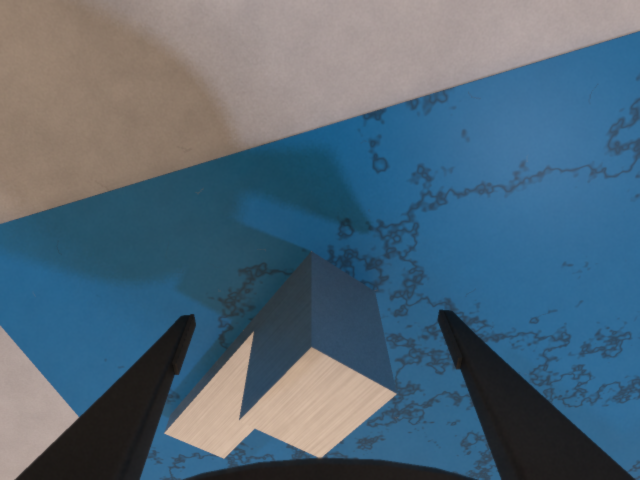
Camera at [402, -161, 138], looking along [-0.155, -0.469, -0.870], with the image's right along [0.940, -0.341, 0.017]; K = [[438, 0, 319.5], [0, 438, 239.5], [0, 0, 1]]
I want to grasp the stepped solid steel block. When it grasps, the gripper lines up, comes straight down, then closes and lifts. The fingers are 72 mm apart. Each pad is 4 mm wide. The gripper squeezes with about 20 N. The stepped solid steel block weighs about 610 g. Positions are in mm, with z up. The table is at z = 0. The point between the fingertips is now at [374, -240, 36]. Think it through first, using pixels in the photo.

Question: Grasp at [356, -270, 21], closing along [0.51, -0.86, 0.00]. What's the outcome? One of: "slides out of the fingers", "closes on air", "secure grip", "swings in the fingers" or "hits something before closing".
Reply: Open fingertips: [215, 315] and [371, 404]
Their height above the table: 21 mm
Way in: clear.
The fingers overlap it by 29 mm from their tips.
Width at the pads: 30 mm
Once gripped, the pads press on it head-on.
Weight: about 610 g
Center of mass: [290, 362], 3 mm horizontally from the middle of where it's gripped
The pads can hold that.
Answer: secure grip
